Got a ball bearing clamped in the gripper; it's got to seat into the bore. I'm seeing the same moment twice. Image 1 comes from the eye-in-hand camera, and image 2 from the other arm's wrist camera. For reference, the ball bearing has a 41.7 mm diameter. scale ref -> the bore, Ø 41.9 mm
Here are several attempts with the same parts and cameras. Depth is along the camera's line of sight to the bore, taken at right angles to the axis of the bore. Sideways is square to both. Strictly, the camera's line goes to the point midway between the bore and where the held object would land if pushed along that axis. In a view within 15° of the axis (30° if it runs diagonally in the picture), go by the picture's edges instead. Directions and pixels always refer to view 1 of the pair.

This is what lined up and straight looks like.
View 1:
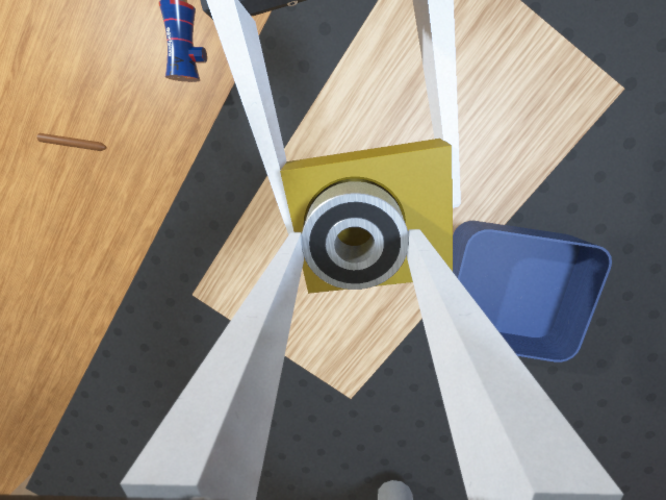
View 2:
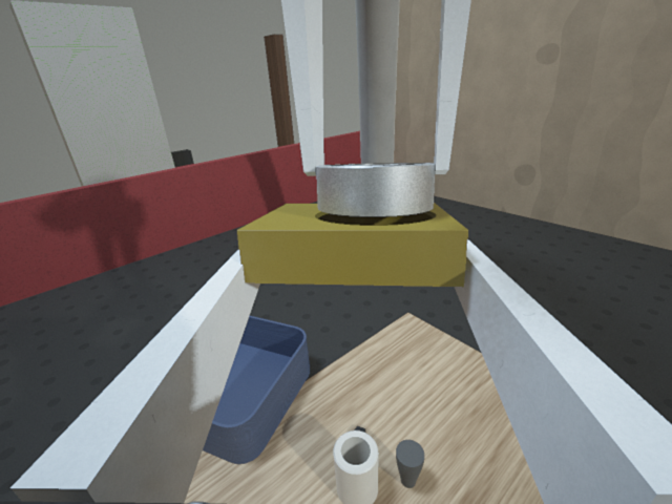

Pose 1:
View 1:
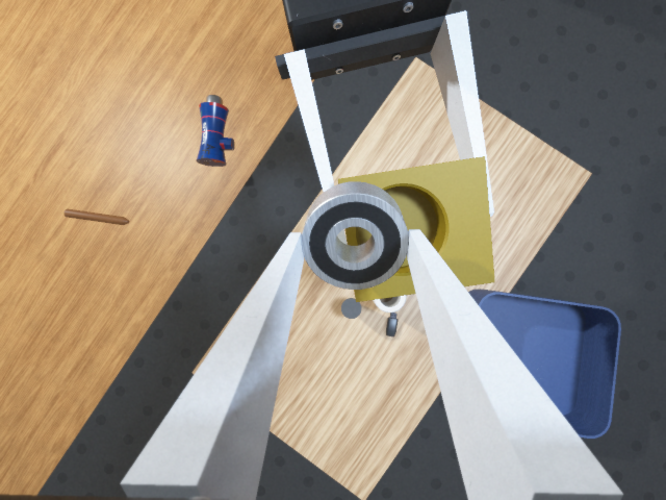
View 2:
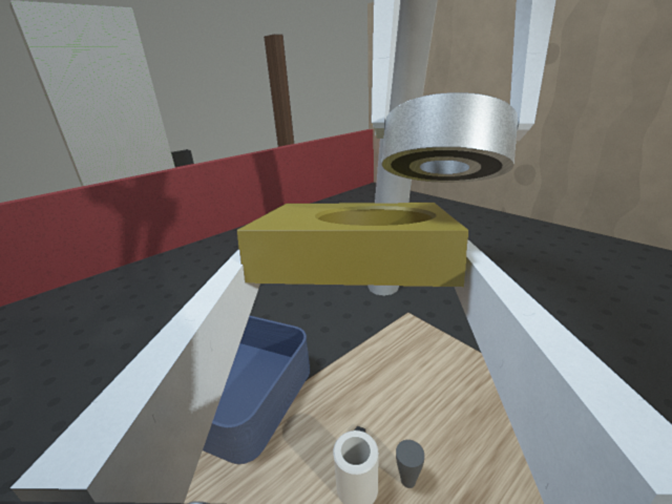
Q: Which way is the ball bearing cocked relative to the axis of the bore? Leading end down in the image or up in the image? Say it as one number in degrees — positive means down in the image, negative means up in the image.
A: -18

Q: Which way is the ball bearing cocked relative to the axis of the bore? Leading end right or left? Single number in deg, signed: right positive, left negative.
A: 2

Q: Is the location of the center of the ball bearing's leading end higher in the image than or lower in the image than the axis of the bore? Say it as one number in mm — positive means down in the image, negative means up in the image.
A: -2.4

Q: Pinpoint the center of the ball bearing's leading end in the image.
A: (354, 229)

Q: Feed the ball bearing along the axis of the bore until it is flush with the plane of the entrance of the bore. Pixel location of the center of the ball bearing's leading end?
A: (352, 225)

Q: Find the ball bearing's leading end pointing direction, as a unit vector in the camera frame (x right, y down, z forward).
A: [0.05, -0.46, 0.89]

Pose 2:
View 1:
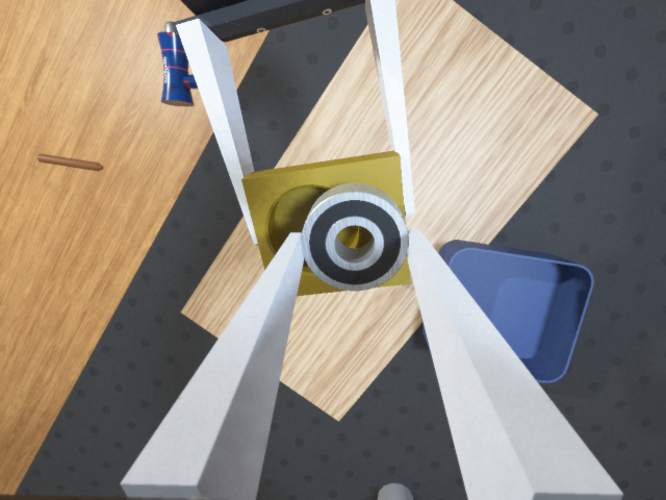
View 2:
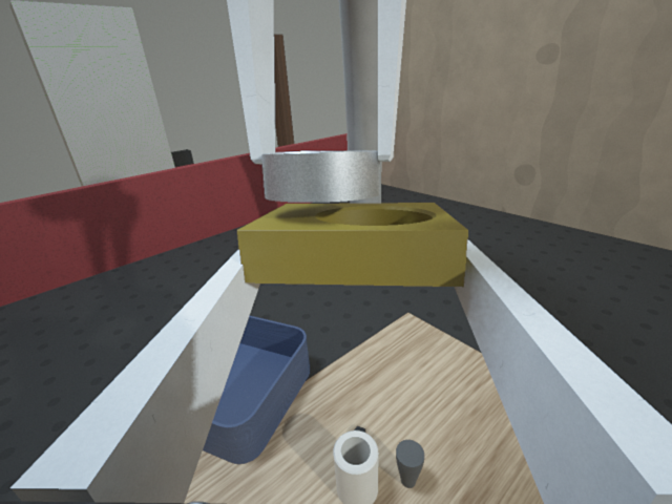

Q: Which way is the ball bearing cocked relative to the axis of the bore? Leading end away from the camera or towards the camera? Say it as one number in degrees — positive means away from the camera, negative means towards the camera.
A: 0

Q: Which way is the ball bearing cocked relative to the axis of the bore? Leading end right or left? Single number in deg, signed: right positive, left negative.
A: 0

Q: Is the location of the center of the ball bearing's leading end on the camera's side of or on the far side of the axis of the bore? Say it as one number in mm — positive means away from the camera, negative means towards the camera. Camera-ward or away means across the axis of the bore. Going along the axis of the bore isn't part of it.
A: -6.6

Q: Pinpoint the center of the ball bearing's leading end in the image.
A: (354, 231)

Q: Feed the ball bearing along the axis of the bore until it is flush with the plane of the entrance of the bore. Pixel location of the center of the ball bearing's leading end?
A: (354, 225)

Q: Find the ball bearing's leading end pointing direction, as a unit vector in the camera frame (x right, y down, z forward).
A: [0.05, -0.39, 0.92]

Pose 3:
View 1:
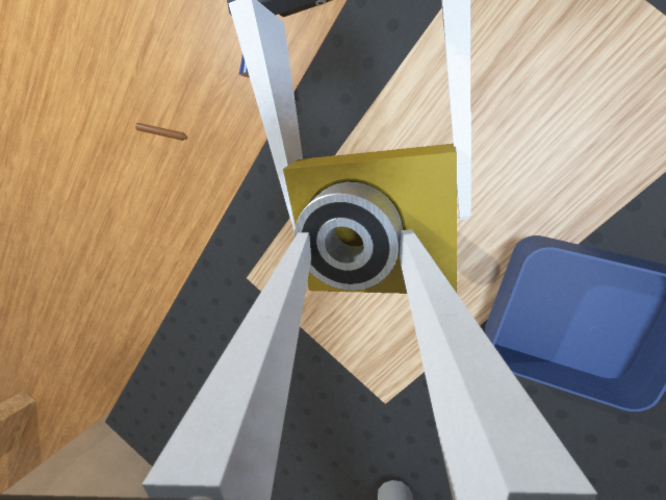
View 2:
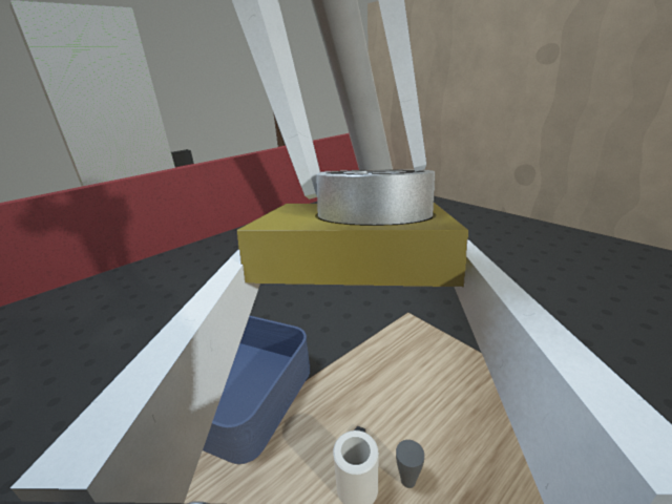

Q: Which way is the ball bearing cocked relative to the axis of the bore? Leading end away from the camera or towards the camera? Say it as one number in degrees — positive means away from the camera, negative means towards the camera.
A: 0

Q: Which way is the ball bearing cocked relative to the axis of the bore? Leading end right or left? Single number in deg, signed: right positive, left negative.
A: 0

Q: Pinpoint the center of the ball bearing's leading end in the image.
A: (353, 229)

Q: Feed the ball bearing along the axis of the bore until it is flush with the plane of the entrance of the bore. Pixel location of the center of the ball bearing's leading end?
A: (353, 229)

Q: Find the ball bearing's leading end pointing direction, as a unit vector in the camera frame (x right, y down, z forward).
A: [0.28, -0.45, 0.85]

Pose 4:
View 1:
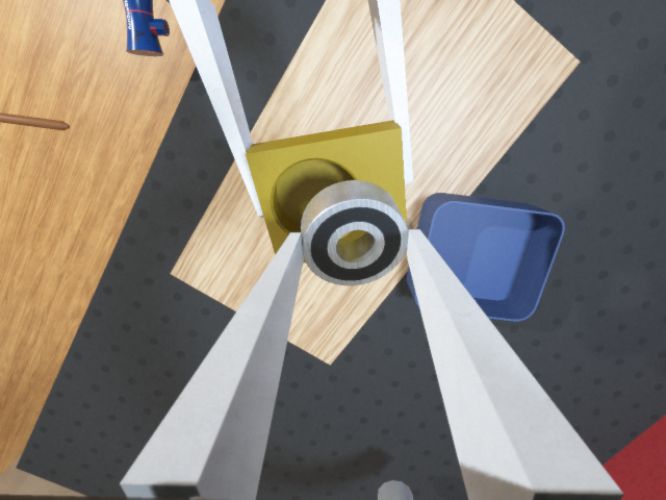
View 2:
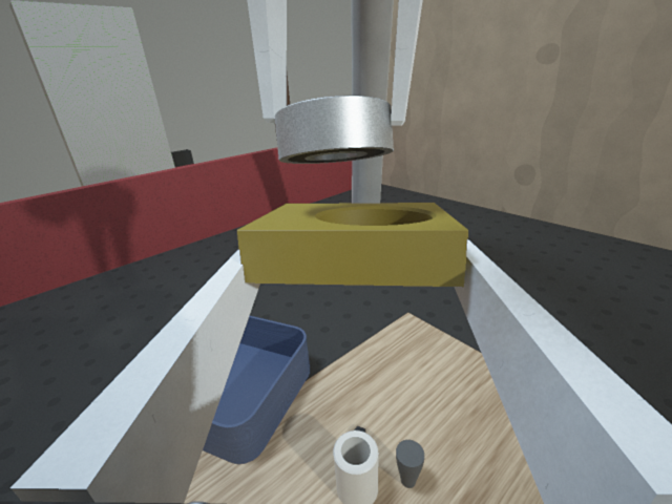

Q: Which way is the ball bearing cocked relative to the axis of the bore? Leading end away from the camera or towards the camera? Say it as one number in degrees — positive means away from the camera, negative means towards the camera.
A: -6

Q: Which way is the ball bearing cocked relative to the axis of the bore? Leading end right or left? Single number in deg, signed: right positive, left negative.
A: -5

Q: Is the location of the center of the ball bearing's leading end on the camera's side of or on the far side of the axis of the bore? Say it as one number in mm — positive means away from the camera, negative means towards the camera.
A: 1.1

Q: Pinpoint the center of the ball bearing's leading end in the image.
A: (350, 225)

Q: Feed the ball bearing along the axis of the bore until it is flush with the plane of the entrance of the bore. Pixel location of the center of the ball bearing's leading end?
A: (347, 205)

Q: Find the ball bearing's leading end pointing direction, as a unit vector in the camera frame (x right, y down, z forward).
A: [-0.11, -0.60, 0.79]
